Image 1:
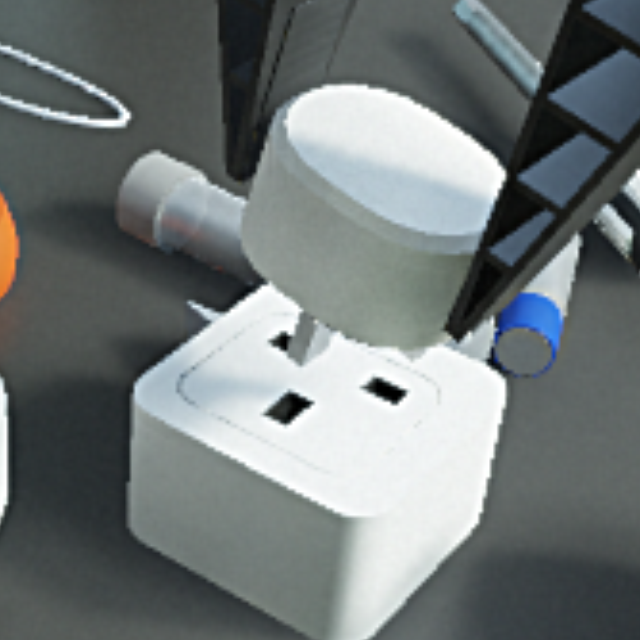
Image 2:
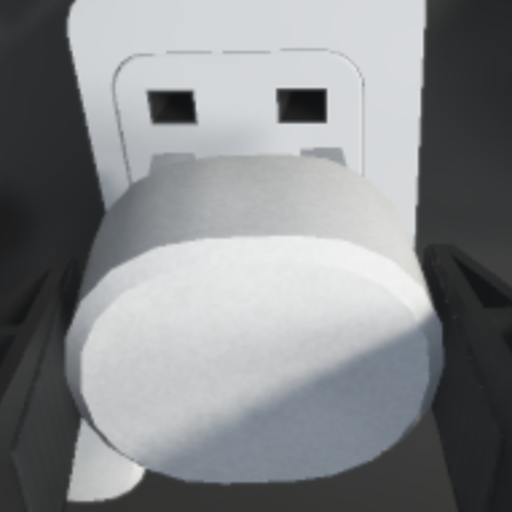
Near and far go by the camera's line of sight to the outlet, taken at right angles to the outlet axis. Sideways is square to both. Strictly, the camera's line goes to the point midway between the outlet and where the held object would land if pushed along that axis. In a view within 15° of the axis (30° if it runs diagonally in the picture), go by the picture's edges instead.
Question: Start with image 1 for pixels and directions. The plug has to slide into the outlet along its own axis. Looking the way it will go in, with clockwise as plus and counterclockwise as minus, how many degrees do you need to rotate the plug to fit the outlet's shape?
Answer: -3°
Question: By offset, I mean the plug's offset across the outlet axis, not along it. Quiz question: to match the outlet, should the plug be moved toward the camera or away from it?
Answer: Away from it
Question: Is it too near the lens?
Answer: Yes
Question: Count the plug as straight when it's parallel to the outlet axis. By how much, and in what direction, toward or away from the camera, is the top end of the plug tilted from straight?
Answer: 5° toward the camera
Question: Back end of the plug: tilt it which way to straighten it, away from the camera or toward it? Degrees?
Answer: Away from the camera, 5°
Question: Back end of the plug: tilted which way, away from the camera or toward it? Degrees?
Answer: Toward the camera, 5°
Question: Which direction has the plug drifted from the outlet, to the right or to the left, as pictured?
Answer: It has drifted to the right.
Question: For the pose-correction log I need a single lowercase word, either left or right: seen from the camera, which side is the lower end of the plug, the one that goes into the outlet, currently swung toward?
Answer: left
